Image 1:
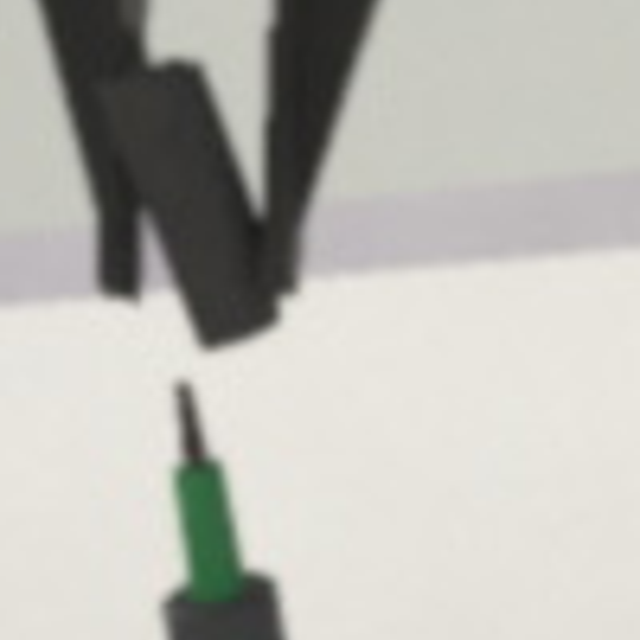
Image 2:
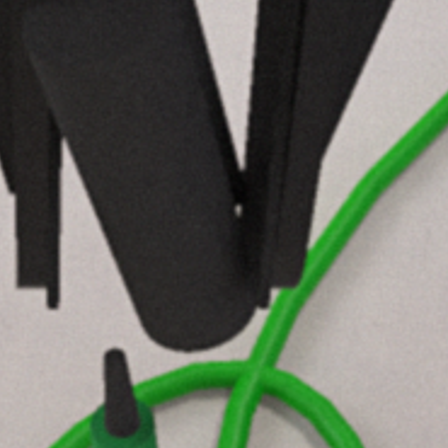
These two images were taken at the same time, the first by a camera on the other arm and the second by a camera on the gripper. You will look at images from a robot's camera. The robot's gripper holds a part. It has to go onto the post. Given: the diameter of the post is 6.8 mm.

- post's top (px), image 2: (114, 356)
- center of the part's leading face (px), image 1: (241, 334)
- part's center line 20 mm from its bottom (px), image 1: (181, 176)
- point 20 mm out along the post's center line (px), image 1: (153, 217)
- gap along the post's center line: 4.5 mm

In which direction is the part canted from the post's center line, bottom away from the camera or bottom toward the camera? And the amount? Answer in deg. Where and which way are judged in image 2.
1° away
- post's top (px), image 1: (182, 383)

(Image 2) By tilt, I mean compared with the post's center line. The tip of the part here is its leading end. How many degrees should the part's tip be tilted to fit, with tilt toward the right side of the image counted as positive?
-11°
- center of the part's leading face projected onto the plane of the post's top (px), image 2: (199, 337)

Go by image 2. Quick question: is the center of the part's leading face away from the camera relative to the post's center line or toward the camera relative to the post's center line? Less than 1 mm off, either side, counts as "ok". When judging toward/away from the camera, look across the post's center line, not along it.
away

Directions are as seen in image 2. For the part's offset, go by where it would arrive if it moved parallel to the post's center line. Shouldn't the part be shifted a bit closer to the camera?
Yes

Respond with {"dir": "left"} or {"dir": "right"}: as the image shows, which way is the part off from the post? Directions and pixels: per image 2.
{"dir": "right"}

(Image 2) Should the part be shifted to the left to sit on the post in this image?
Yes
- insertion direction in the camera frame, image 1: [0.13, 0.97, 0.20]
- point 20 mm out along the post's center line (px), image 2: (96, 197)
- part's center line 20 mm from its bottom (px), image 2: (142, 143)
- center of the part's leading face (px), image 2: (198, 304)
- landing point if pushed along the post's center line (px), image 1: (247, 371)
